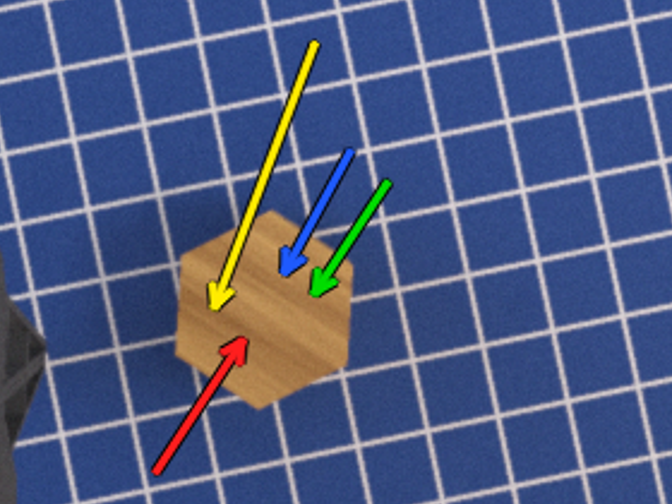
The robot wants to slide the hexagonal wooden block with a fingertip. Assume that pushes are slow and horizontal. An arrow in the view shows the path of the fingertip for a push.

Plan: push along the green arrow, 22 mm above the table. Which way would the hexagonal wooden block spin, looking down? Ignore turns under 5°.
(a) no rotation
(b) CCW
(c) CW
c
